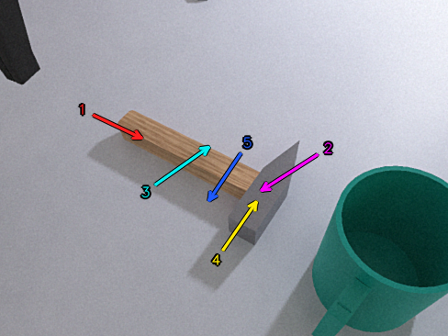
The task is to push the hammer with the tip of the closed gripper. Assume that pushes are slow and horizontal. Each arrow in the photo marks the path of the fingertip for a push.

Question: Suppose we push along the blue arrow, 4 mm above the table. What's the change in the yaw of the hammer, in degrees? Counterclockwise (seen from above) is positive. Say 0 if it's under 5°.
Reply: 51
